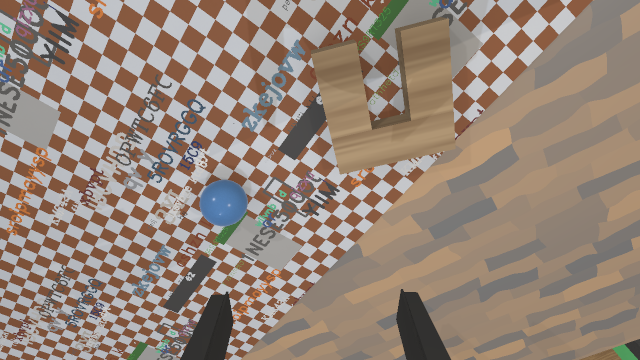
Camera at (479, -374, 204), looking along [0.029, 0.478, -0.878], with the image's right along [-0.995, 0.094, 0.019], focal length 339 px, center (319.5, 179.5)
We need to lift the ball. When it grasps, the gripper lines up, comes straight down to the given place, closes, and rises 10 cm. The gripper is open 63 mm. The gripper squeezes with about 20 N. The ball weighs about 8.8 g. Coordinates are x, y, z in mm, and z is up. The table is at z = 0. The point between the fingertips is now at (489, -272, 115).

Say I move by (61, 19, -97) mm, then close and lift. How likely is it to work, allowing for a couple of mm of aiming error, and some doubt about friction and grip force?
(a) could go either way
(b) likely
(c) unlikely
b
